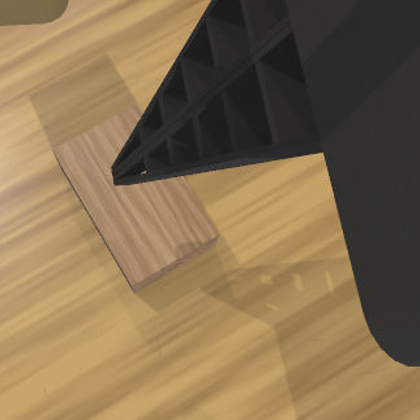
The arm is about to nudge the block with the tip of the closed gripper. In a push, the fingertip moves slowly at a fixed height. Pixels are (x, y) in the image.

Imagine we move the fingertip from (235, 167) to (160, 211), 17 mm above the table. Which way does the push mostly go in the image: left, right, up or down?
left

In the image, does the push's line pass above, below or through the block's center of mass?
Below it

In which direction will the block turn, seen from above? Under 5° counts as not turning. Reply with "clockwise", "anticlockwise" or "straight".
clockwise
